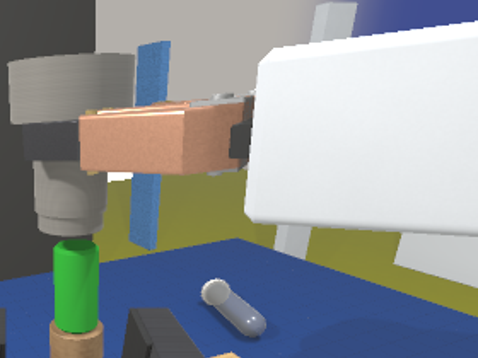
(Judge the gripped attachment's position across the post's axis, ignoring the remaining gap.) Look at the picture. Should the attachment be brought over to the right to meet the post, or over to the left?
right
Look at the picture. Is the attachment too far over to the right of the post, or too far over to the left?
left
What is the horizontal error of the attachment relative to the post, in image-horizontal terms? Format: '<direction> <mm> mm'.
left 3.0 mm
